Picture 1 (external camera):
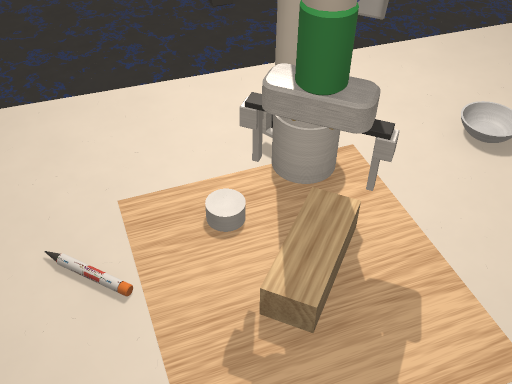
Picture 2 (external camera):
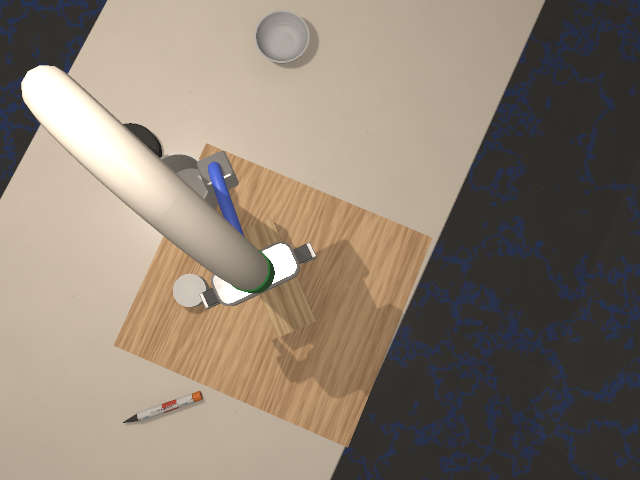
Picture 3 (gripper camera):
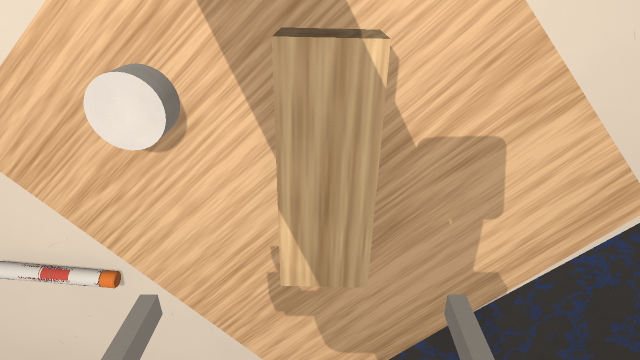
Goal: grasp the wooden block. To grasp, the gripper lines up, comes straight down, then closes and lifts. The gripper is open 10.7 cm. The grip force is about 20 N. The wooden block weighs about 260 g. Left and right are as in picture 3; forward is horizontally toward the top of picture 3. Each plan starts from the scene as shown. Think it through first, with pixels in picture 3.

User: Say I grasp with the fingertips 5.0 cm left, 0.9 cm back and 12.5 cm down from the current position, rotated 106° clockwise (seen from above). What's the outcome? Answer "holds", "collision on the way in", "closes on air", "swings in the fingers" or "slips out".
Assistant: Open fingertips: (225, 239) and (254, 101)
Their height above the table: 1.7 cm
Way in: clear.
Between the pads: nothing. They close 1.1 cm to the side of it.
Answer: closes on air

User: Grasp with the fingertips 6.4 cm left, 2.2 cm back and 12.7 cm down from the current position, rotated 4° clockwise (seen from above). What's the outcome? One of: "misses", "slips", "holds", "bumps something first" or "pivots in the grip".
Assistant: Open fingertips: (143, 187) and (298, 196)
Their height above the table: 1.4 cm
Way in: a finger hits the wooden block at (295, 213).
Answer: bumps something first
